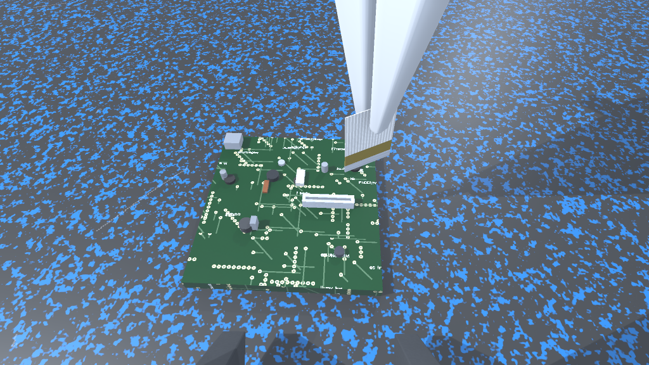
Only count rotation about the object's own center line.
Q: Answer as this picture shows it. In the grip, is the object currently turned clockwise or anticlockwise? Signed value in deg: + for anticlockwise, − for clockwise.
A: -17

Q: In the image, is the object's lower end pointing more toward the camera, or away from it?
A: Away

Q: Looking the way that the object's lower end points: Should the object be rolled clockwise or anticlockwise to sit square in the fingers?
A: Anticlockwise
